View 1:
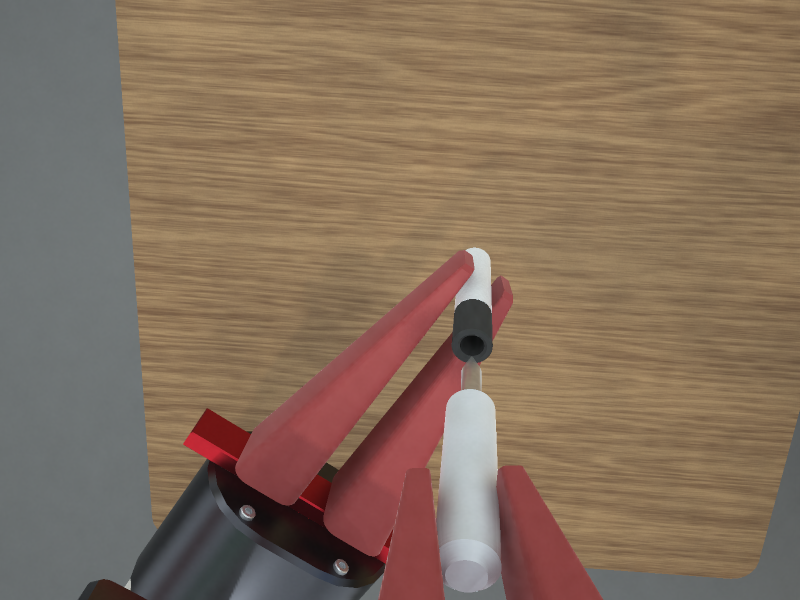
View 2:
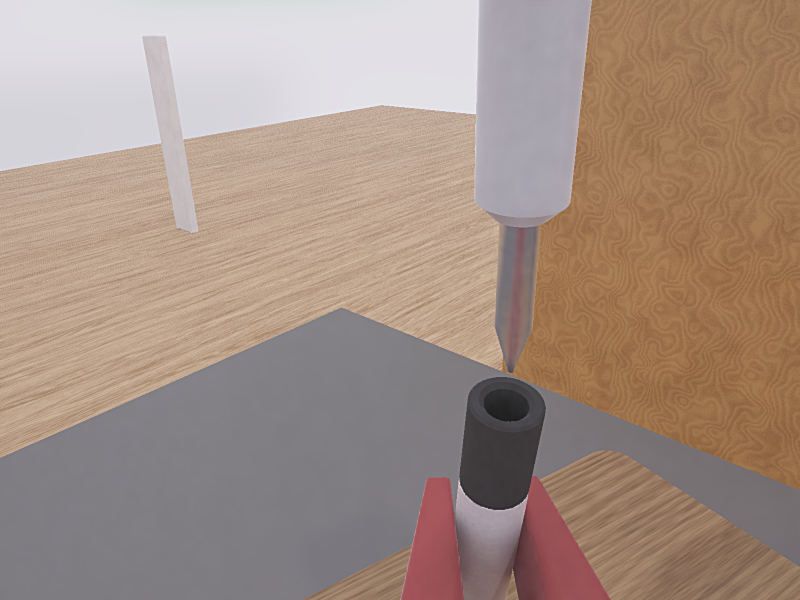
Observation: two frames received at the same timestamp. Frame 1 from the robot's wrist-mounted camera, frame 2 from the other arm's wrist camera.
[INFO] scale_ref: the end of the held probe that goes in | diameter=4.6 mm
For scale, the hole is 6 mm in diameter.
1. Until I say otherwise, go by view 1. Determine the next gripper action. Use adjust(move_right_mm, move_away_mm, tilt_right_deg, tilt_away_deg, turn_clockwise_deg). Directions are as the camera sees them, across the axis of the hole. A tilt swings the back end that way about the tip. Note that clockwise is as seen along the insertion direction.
adjust(0.0, 0.2, 0, 5, 0)
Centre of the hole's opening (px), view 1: (472, 347)
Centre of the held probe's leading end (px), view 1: (471, 357)
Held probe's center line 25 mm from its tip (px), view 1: (470, 414)
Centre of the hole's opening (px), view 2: (506, 401)
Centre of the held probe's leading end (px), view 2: (510, 371)
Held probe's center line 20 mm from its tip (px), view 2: (519, 226)
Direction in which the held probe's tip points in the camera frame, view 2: [0.04, 0.86, 0.52]
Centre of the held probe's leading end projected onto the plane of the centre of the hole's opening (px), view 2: (506, 400)
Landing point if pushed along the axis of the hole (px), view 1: (472, 346)
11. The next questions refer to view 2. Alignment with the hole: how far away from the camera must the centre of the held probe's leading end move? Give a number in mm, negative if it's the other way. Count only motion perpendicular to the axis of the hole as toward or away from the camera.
-0.1
